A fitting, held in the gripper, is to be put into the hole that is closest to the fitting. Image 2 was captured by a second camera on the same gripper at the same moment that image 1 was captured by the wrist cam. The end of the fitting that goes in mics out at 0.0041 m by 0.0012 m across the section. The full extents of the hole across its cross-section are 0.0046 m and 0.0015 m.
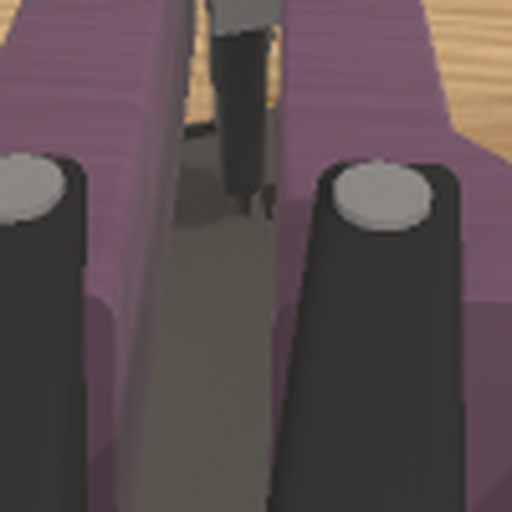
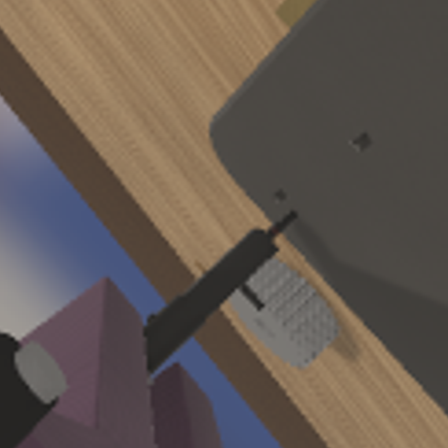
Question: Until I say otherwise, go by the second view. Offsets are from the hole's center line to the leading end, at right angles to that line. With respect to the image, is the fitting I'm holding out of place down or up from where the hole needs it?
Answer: down

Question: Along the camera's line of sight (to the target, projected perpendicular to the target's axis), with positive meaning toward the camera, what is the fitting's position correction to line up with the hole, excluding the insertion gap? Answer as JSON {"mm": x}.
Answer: {"mm": 1}

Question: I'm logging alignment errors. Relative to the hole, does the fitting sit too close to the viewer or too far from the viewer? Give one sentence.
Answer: It sits too far from the viewer.

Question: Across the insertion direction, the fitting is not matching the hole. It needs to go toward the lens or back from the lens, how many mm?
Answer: Toward the lens, 1 mm.
